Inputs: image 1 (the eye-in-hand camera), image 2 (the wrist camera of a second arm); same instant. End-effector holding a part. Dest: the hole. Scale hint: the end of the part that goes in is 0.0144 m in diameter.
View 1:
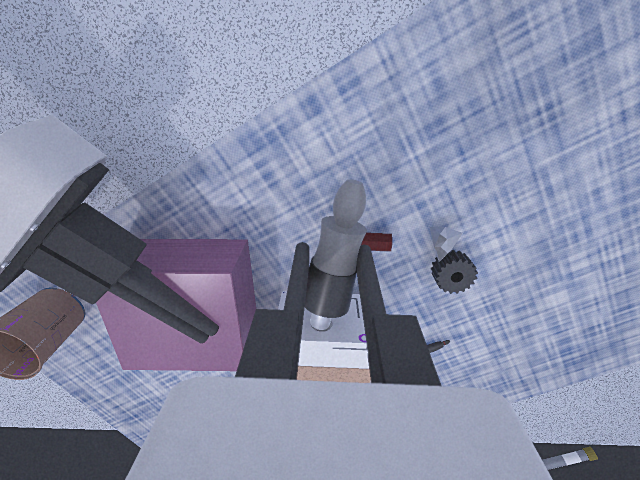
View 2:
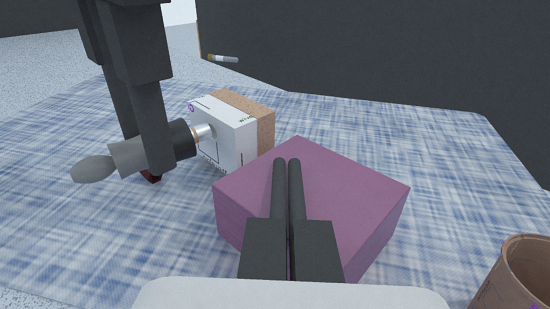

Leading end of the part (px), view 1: (319, 323)
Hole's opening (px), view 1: (321, 323)
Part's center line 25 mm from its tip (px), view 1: (326, 294)
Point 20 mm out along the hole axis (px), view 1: (322, 301)
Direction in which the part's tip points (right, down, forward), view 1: [-0.20, 0.89, 0.40]
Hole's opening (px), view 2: (211, 132)
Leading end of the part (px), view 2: (208, 130)
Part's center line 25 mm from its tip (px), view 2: (180, 139)
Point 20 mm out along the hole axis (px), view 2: (192, 140)
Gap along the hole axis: 4 mm
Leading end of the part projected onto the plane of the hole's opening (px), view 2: (212, 128)
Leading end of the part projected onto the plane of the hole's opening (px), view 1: (319, 327)

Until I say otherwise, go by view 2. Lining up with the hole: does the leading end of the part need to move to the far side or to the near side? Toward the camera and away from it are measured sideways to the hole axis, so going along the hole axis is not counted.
Far side

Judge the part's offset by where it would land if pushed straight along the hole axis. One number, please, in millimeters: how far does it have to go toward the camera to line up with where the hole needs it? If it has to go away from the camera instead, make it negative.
-4 mm

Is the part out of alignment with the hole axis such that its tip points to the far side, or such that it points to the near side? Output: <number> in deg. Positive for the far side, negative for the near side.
-9.5

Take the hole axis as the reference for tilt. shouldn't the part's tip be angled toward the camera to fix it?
no

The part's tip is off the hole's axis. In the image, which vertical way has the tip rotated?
Down

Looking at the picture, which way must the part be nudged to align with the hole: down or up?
Down

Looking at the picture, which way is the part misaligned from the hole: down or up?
Up
